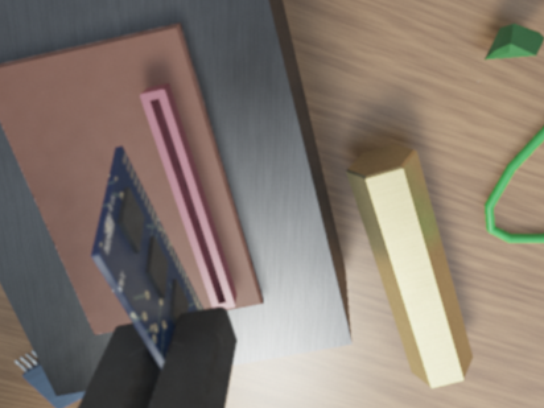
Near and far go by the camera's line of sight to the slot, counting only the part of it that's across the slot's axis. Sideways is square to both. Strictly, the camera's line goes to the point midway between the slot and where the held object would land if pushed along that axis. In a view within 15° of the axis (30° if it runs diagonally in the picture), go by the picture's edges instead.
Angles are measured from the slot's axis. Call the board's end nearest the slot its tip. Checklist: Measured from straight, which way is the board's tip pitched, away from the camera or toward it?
The tip is pitched 10° toward the camera.
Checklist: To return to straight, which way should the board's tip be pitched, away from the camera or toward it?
The tip should be pitched 10° away from the camera.
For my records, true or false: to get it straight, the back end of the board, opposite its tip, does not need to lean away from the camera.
True
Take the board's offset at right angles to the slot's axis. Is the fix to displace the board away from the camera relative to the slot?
Yes
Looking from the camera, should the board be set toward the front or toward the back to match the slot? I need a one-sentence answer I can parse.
It should be set toward the back.
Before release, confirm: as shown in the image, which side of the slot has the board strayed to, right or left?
Right
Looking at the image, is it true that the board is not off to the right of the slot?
No
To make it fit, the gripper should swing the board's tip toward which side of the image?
Right
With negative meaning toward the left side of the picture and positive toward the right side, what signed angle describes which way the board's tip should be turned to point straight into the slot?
+12°
